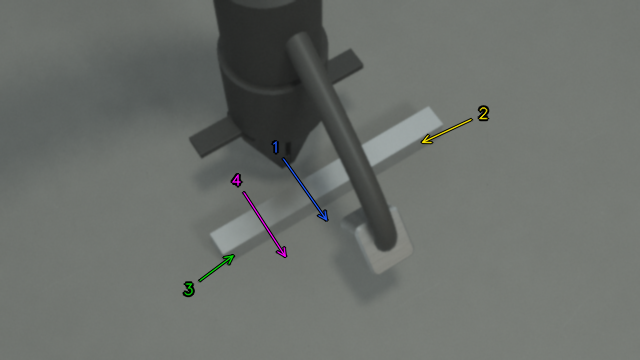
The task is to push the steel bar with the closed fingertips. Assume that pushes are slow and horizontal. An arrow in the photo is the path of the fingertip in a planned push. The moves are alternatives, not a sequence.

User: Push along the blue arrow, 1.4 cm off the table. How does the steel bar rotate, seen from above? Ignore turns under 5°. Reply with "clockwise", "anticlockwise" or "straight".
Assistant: anticlockwise

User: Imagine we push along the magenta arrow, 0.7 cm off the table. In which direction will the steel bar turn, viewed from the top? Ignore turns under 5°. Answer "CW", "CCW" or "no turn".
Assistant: CCW
